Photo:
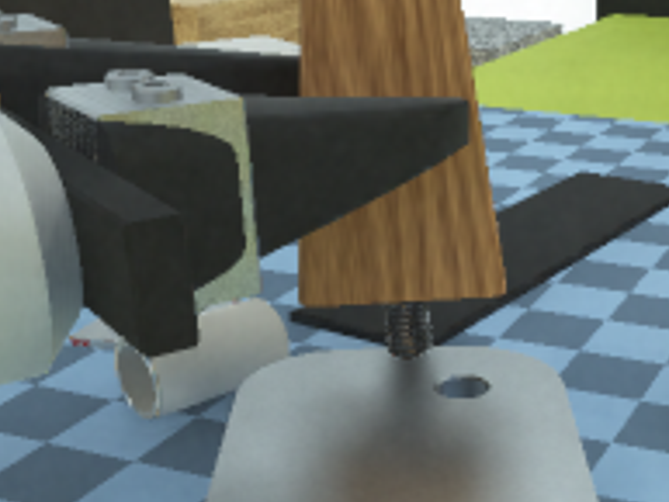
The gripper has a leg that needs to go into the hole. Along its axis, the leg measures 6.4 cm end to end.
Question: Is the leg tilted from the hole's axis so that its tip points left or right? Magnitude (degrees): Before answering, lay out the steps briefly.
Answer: Tip at (409, 349)
50 mm back along its center line: (388, 67)
If it were straight, that would be at (399, 61)
The difference has a component of 10.6 px left
At about 6.37 px/mm, that's 10.6 / 6.37 = 1.7 mm
Its tail end leans asin(1.7 / 50) = 2° that way, so its tip points right
=> 2° right

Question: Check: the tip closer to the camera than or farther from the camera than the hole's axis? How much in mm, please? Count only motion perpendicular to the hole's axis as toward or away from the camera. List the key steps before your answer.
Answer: Tip at (409, 349), hole at (462, 386)
Gap along the axis ≈ 0.5 mm
Pushed straight in, it lands at (409, 352)
Its miss has a component of 36.0 px farther from the camera
Scale that way ≈ 2.38 px/mm
Offset = 36.0 / 2.38 = 15.1 mm
=> 15.1 mm farther

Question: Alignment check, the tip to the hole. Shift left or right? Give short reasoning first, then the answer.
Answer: Tip at (409, 349), hole at (462, 386)
Gap along the axis ≈ 0.5 mm
Pushed straight in, it lands at (409, 352)
Its miss has a component of 51.4 px left
Scale that way ≈ 5.82 px/mm
Offset = 51.4 / 5.82 = 8.8 mm
=> Right

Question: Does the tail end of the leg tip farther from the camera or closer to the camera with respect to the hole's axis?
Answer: Closer

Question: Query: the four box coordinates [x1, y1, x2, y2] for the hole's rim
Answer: [436, 376, 488, 397]

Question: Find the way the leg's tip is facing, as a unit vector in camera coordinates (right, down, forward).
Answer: [0.01, 0.86, 0.51]

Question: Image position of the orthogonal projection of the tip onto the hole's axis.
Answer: (462, 384)
